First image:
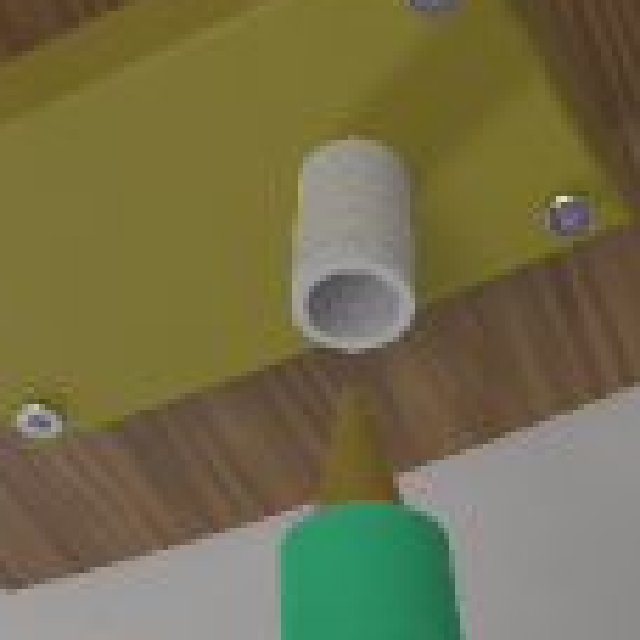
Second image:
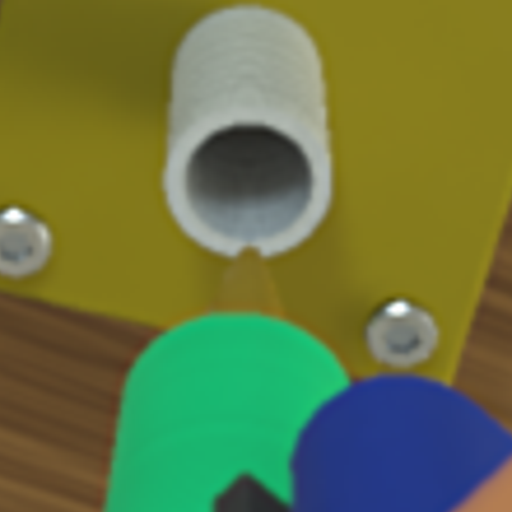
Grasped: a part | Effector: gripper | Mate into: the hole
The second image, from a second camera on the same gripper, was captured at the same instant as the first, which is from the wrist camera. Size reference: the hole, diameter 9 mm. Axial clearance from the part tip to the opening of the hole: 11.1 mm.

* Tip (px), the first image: (351, 392)
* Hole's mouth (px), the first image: (352, 306)
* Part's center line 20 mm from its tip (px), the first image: (365, 574)
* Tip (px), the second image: (249, 257)
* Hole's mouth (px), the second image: (248, 182)
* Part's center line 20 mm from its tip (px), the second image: (237, 437)
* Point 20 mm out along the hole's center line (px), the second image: (250, 325)
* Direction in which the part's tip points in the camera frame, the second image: [0.06, -0.33, 0.94]
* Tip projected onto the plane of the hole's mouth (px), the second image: (248, 182)
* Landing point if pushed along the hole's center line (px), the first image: (352, 306)
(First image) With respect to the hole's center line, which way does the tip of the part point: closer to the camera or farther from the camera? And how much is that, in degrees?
0°
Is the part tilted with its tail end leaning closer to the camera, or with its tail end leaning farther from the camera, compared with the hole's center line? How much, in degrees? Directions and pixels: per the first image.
0°
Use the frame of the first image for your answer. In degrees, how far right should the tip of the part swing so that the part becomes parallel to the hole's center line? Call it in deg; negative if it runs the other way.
3
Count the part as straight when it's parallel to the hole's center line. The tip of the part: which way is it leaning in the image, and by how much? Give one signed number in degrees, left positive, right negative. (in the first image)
3°
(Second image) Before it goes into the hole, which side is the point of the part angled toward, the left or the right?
It's angled toward the right.
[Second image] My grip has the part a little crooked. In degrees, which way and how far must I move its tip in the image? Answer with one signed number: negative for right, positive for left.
2°
